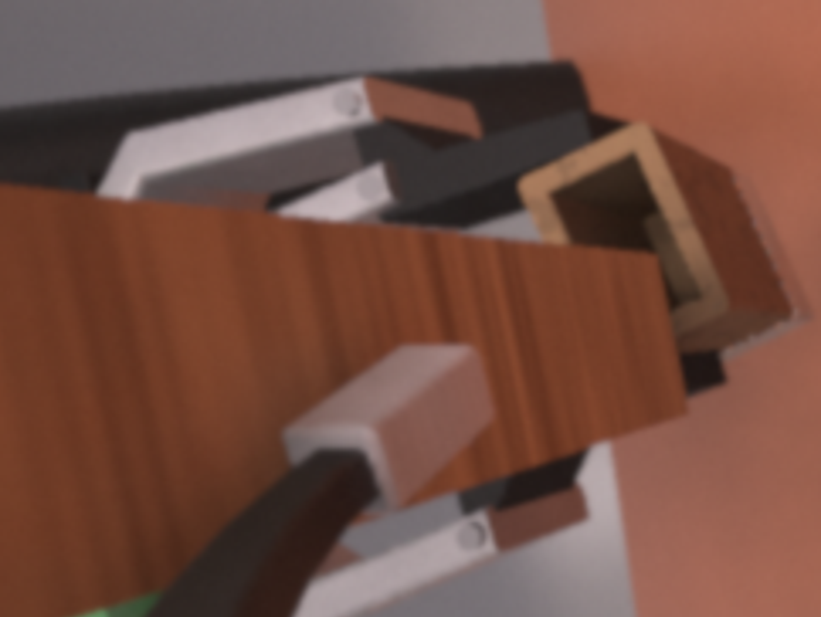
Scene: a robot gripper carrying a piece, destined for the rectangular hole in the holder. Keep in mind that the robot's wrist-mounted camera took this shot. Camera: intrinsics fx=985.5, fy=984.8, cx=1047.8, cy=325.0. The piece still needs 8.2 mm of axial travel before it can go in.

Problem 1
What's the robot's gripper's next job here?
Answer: Swing the piece's tail end 3° up in the image and 3° away from the camera, pivoting on its tip. Twist it 15° counterclockwise, as seen from its tail end. Shift the piece 0.0154 m up in the image and 0.0066 m away from the camera. Then push it straight in.
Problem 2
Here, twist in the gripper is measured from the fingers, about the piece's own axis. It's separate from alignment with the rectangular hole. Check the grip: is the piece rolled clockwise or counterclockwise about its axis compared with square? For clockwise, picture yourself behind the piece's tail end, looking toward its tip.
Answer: Counterclockwise
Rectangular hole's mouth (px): (623, 244)
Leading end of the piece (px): (626, 343)
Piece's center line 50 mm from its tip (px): (421, 366)
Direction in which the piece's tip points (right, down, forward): [0.00, -0.03, 1.00]
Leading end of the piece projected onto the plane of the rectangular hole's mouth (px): (650, 343)
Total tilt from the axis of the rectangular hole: 4°
